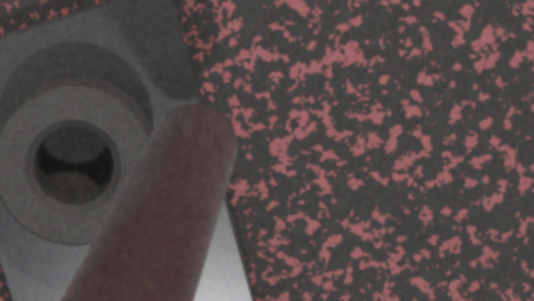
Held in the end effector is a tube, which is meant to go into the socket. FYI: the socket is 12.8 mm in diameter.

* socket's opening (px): (72, 167)
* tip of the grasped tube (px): (194, 145)
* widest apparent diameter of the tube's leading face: 87 px
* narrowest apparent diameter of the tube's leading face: 81 px
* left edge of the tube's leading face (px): (151, 142)
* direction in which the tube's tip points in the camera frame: [0.30, -0.37, 0.88]
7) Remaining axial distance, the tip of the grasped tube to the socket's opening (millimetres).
Unclear when looking along the axis: probably 0 to 15 mm. A look from the side would settle it.
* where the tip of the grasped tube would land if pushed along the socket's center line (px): (192, 134)
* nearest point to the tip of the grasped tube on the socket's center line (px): (67, 179)
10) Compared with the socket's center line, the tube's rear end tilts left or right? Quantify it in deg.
left, 8°
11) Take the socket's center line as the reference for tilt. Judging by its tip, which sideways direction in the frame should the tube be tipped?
Left
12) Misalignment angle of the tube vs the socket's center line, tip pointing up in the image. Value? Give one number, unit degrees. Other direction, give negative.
+9
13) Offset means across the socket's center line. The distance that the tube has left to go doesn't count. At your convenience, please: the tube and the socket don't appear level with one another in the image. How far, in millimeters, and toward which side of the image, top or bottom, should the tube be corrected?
Toward the bottom, 5.8 mm
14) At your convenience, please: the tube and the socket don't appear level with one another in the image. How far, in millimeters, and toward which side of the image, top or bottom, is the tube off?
Toward the top, 5.8 mm
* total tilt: 12°
